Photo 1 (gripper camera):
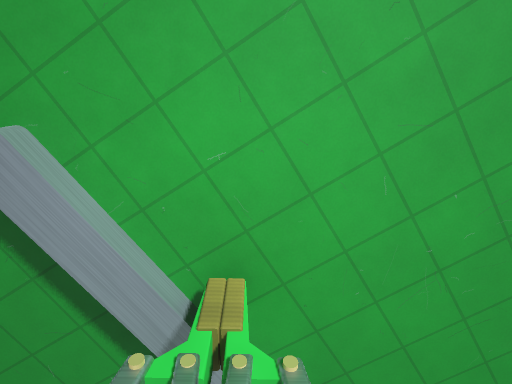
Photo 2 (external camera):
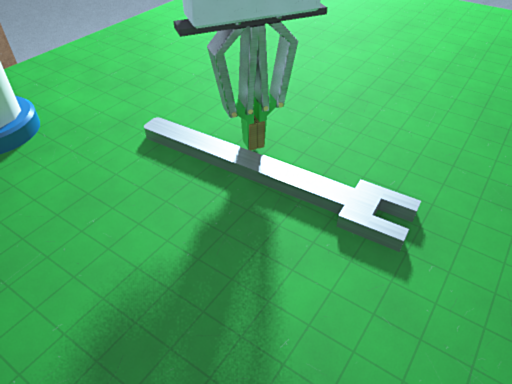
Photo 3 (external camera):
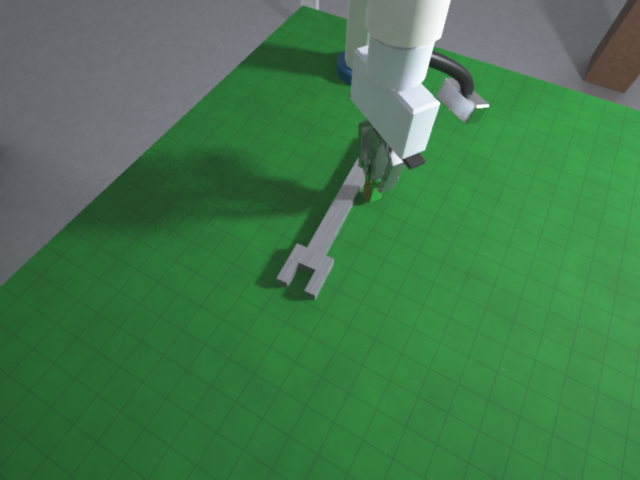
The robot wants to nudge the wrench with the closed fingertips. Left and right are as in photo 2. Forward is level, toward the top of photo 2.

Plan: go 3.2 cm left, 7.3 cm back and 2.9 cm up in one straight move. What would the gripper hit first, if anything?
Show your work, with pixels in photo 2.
Path of the gripper's tip: (253, 143) to (213, 168)
Height above the table: 0.7 cm to 3.6 cm
After 0.7 cm, a finger hits the wrench at (246, 149).
Answer: The wrench
